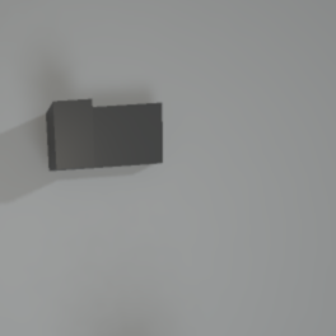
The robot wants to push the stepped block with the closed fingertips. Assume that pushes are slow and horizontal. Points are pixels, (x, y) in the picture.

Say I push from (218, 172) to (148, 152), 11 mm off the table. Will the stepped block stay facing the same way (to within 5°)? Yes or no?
Yes
